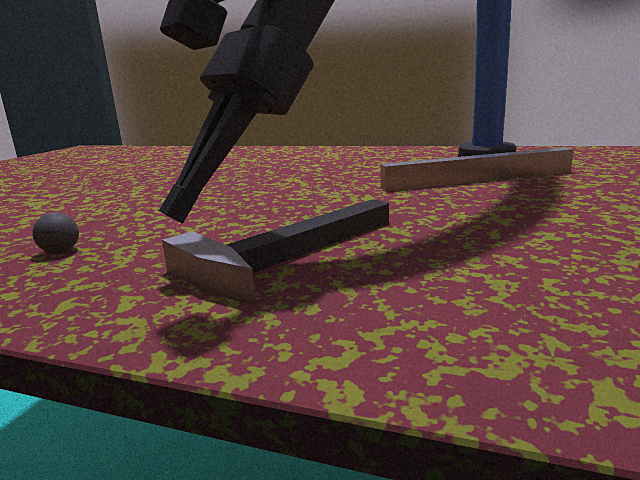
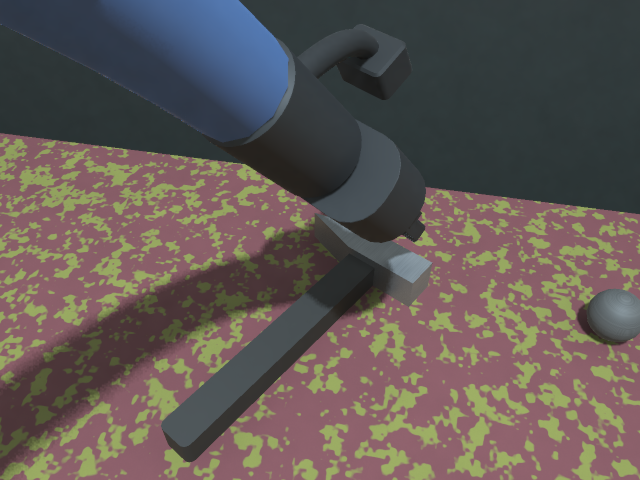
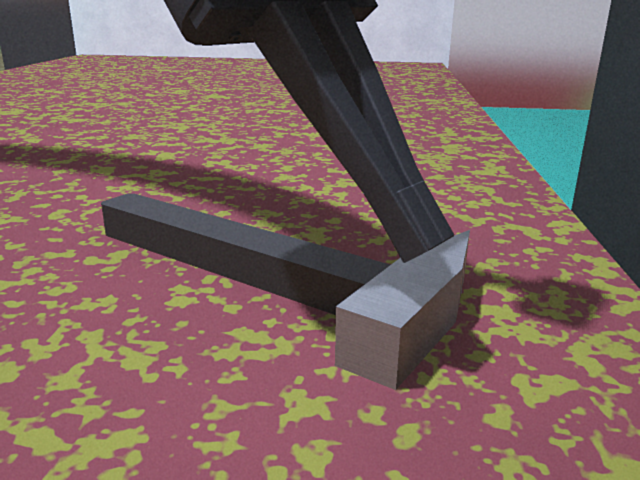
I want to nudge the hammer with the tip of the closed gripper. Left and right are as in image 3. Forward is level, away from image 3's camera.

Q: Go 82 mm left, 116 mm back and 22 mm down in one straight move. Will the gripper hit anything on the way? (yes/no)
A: no
